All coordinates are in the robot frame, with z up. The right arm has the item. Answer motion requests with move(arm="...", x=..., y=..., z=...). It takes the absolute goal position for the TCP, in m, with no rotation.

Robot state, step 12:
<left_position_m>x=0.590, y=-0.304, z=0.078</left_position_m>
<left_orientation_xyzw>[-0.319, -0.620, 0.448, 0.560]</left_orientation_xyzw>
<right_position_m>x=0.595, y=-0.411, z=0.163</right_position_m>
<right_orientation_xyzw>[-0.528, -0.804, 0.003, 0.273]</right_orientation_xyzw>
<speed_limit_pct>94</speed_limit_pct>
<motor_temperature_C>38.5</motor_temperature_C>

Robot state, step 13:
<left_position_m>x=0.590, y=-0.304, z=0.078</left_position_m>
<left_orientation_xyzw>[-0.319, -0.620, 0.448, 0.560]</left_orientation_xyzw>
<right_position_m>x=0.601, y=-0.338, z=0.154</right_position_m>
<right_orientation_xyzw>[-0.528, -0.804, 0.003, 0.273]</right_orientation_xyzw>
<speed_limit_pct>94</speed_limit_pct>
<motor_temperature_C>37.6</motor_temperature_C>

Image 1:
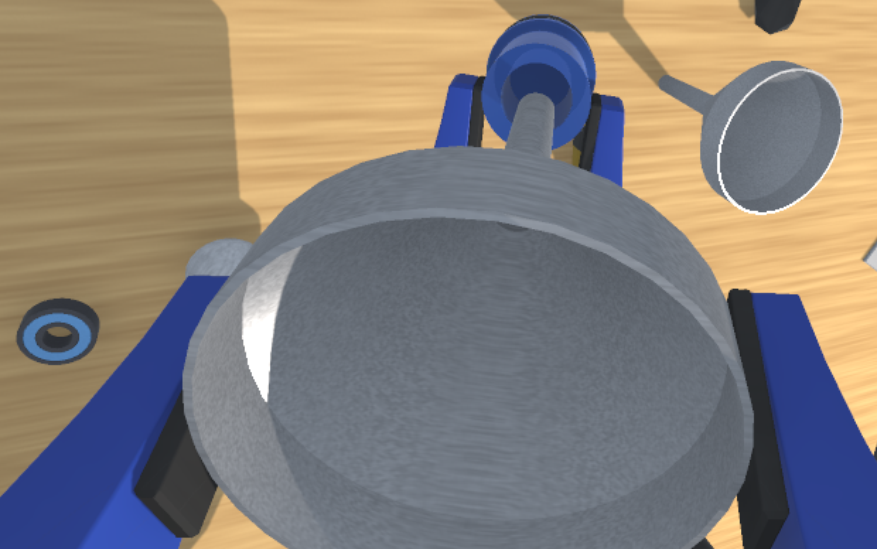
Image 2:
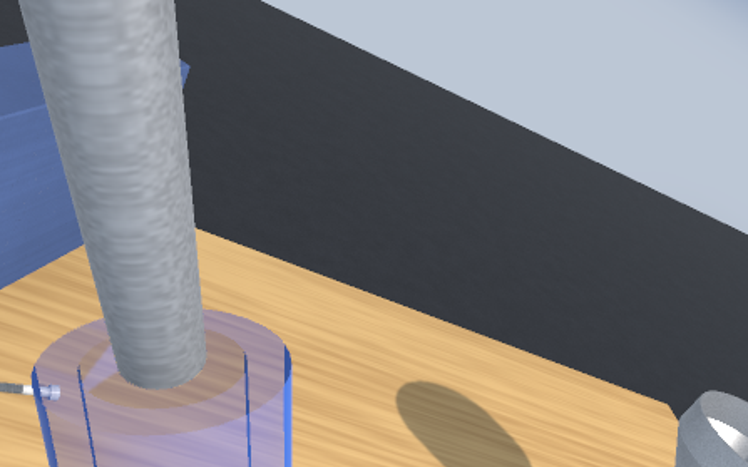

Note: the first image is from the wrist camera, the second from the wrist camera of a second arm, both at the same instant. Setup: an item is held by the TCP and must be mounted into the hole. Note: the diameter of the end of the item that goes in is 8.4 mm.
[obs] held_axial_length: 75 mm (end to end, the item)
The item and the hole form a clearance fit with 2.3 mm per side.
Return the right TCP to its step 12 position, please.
move(arm="right", x=0.595, y=-0.411, z=0.163)
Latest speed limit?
94%
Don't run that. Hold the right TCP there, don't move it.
move(arm="right", x=0.601, y=-0.338, z=0.154)
